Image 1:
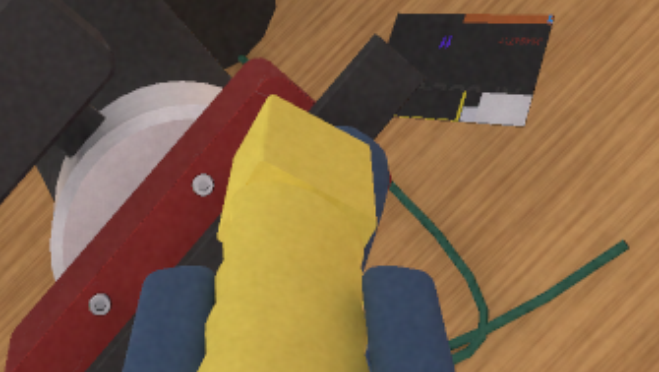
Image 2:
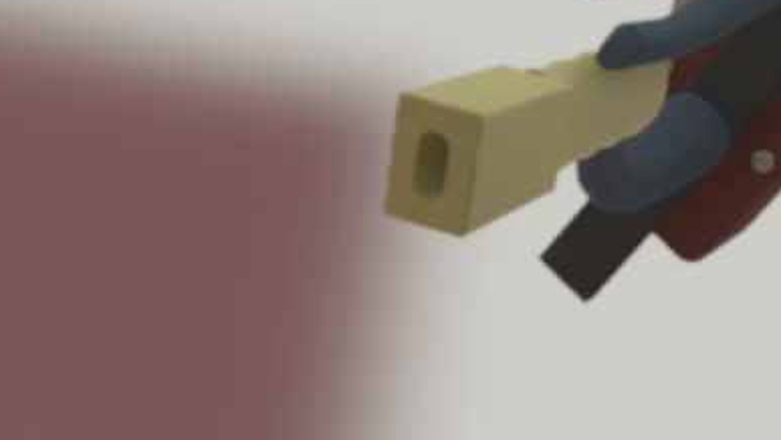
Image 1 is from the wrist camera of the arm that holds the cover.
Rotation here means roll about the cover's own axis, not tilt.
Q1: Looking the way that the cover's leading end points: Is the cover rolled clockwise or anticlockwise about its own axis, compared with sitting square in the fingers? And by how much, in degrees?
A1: Clockwise, 29 deg
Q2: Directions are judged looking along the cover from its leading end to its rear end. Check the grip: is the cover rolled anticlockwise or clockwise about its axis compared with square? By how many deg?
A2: Anticlockwise, 29 deg
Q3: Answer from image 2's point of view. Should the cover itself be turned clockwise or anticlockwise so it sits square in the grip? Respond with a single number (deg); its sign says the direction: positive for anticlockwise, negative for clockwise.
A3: -29
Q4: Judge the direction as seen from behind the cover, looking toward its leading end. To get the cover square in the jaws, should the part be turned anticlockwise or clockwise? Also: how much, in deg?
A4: Anticlockwise, 29 deg
